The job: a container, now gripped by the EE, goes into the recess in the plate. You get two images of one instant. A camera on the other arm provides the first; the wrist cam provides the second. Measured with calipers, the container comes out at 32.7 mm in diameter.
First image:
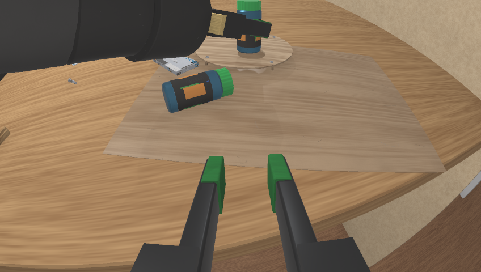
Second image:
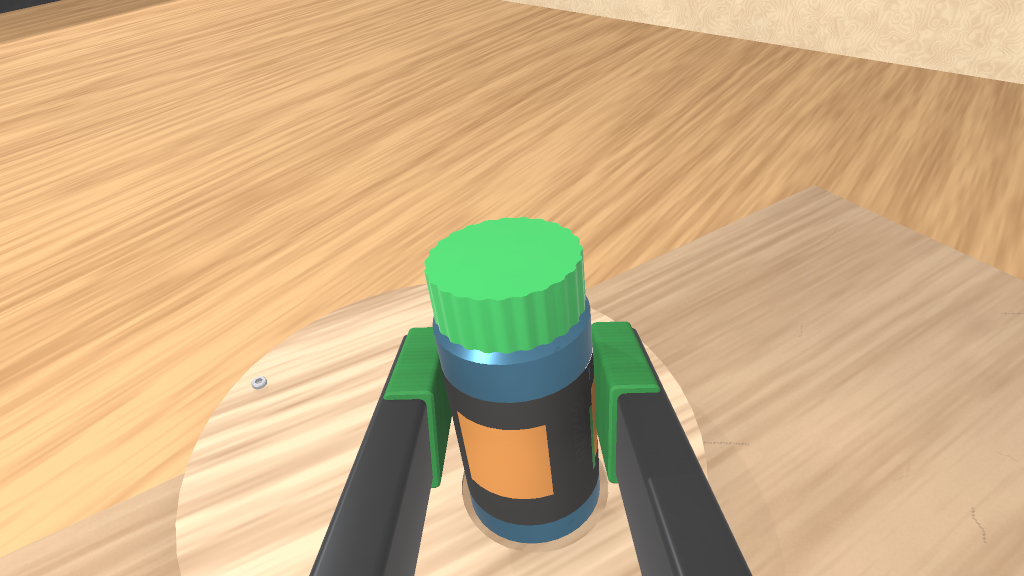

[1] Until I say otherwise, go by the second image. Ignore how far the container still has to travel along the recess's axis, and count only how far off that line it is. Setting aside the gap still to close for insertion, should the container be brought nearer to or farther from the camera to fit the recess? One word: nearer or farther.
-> farther
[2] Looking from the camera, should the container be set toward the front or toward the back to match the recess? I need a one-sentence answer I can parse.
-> It should be set toward the back.
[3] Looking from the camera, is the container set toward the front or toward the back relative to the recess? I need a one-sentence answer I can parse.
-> It is set toward the front.
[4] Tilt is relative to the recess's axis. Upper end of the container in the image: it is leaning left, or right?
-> left
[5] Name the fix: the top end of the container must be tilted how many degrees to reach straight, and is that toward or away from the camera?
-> 5 degrees toward the camera
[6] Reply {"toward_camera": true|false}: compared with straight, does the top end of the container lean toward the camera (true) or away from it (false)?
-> {"toward_camera": false}
